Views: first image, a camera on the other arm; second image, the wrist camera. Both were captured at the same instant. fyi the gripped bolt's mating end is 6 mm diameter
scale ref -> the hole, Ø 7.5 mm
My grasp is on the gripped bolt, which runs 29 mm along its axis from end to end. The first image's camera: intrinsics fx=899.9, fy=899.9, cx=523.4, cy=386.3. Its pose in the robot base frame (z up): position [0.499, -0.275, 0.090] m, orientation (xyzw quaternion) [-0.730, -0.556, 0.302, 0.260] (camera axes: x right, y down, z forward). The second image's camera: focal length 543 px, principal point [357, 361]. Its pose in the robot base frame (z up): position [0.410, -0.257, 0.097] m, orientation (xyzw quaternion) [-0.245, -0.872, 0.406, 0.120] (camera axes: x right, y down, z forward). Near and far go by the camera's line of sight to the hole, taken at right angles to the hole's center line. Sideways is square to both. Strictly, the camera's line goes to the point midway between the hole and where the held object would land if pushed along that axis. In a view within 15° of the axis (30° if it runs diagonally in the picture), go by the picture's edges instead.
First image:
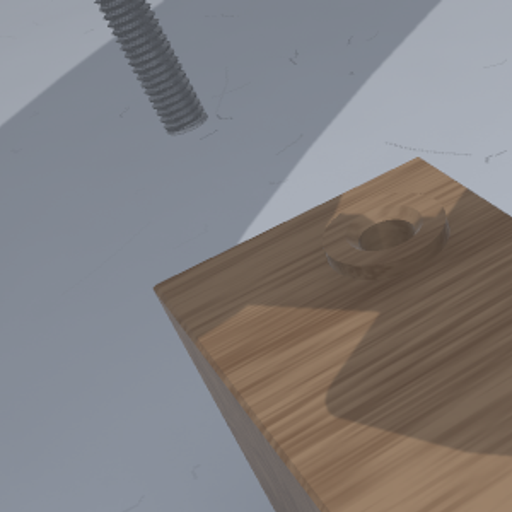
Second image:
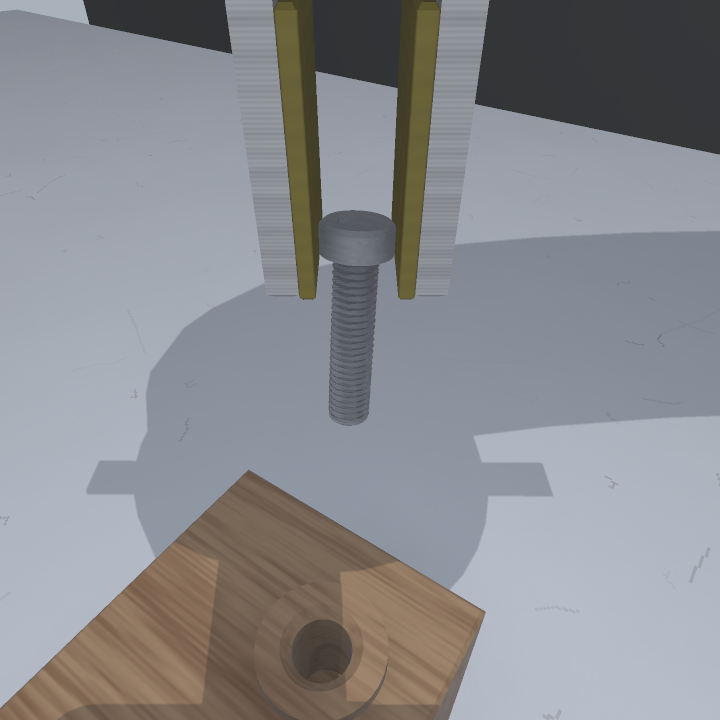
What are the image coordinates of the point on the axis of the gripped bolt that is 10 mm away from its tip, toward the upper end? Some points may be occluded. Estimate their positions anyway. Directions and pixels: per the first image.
[148, 52]

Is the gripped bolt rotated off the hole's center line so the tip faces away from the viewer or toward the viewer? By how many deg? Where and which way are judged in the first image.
7° toward

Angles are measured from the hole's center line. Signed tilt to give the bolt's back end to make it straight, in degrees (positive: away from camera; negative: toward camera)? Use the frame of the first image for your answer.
-7°

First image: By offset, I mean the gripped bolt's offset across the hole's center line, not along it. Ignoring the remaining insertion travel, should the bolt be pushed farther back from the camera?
No.

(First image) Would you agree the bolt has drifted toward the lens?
No

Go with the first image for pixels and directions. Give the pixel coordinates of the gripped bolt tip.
[188, 125]

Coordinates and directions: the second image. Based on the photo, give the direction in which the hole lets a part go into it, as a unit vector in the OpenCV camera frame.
[-0.01, 0.77, 0.64]

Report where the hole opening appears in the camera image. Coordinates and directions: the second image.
[321, 645]

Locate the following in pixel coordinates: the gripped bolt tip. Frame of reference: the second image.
[348, 414]

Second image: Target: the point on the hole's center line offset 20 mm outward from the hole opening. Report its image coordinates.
[315, 557]

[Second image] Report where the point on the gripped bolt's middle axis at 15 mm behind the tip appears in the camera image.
[352, 323]

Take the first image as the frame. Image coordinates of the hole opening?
[384, 227]

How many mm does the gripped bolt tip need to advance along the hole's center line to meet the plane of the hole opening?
11.7 mm

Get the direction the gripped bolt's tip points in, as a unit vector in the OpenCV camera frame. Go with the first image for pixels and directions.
[0.27, 0.75, 0.60]

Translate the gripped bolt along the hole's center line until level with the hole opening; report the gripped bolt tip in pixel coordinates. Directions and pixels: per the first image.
[221, 201]

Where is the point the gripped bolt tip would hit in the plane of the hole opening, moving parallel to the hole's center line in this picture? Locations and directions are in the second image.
[348, 465]

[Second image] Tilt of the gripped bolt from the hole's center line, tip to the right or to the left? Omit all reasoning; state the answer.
left

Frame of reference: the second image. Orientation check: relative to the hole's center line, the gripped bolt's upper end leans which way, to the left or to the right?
right

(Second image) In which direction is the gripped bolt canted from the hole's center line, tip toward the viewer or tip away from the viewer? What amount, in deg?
8° toward

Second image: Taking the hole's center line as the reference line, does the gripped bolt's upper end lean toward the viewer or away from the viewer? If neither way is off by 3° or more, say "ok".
away
